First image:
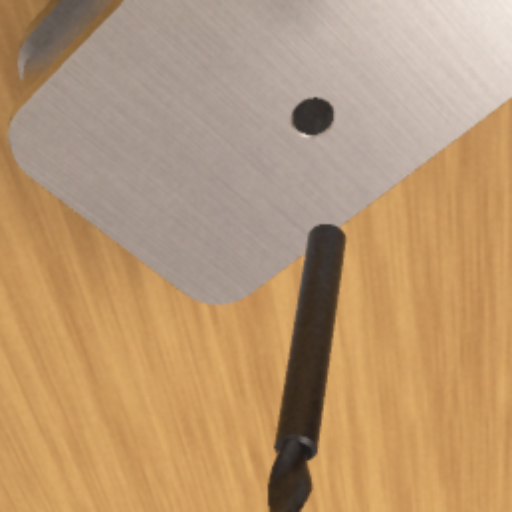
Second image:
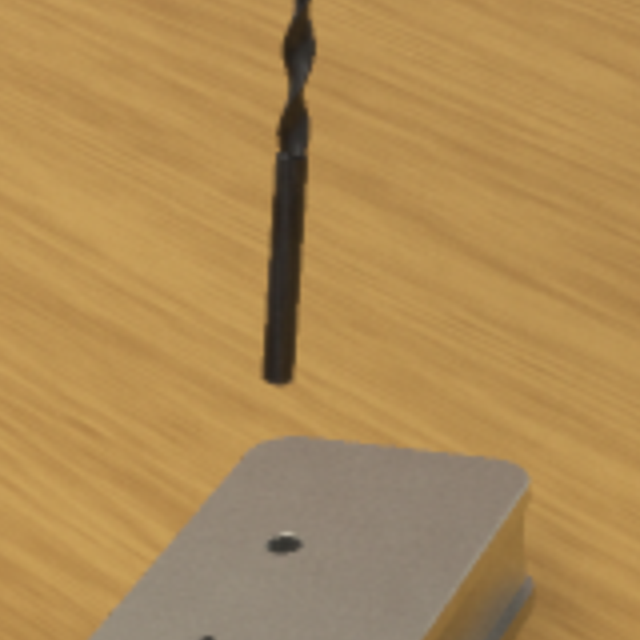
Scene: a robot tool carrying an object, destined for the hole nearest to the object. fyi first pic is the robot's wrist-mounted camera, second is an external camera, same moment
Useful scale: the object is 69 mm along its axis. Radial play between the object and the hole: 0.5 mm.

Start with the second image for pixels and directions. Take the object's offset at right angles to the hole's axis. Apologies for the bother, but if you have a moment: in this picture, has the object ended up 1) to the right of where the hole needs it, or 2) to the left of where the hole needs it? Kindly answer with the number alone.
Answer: 1
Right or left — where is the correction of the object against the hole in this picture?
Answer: Left
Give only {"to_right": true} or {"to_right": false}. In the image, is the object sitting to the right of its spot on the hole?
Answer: {"to_right": true}
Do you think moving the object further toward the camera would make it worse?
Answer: Yes
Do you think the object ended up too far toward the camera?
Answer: Yes
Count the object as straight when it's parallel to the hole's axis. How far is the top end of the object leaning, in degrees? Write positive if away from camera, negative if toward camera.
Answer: +7°
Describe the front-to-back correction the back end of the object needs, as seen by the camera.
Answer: Leaning toward the camera
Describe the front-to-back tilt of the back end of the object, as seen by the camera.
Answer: Leaning away from the camera
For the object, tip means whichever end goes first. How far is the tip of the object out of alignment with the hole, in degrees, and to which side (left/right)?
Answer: 8 degrees, left
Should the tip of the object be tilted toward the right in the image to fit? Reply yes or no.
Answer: yes
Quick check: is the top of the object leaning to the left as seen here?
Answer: No.
